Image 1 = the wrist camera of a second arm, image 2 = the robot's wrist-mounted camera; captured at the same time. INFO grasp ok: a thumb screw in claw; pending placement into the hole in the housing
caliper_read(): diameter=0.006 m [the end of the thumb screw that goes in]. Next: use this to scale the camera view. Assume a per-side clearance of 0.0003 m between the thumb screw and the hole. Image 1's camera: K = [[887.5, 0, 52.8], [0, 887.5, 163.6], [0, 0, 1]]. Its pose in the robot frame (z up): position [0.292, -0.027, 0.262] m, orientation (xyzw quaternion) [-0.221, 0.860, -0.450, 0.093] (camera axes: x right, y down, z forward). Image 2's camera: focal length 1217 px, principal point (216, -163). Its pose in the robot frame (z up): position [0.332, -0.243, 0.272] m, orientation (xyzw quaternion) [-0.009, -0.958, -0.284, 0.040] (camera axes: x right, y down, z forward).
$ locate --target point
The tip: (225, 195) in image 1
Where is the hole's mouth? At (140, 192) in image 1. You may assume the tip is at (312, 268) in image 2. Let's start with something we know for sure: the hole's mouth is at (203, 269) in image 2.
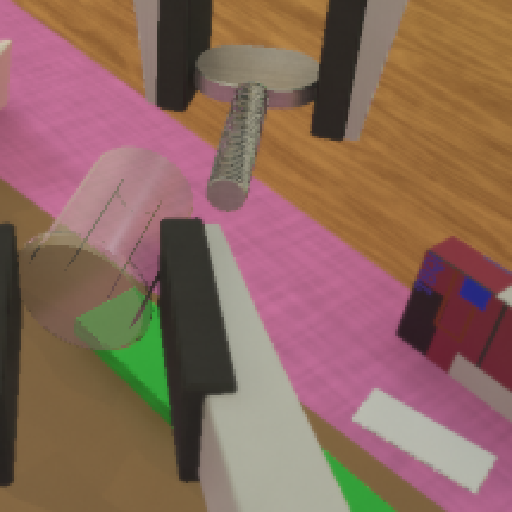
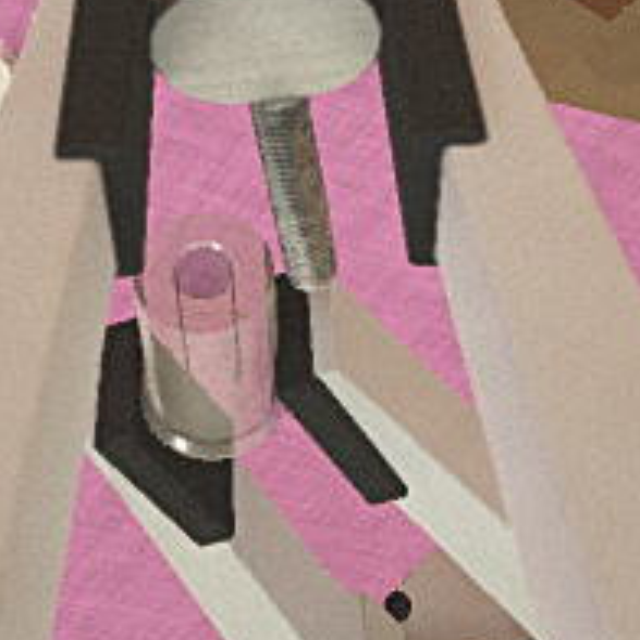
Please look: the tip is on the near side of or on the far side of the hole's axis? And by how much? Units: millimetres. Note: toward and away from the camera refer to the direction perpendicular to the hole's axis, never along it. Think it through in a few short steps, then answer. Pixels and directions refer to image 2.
Image 2: tip at (312, 268), hole at (203, 269)
Image 1: tip at (225, 195), hole at (140, 192)
Let g be the gap along the axis, d the offset away from image 2's camera, and s the offset to the right in image 2
s ≈ 12.2 mm
In image 2 it looks -1.3 mm out along the axis: 0.58 g + 0.81 d - 0.06 s = -1.3
In image 1 it looks 5.8 mm out along the axis: 0.66 g - 0.7 d + 0.28 s = 5.8
Solving: g = 1.6 mm, d = -1.9 mm
Answer: near side, 1.9 mm
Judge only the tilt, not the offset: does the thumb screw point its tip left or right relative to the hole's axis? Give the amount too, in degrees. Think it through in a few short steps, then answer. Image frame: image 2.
Tip at (312, 268)
30 mm back along its center line: (274, 79)
If it were straight, that would be at (308, 79)
The difference has a component of 34.1 px left
At about 10.36 px/mm, that's 34.1 / 10.36 = 3.3 mm
Its tail end leans asin(3.3 / 30) = 6° that way, so its tip points right
Answer: right, 6°
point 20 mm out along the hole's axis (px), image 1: (181, 123)
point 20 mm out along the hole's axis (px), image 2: (190, 151)
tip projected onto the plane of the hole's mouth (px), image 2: (312, 277)
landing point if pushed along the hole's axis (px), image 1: (222, 202)
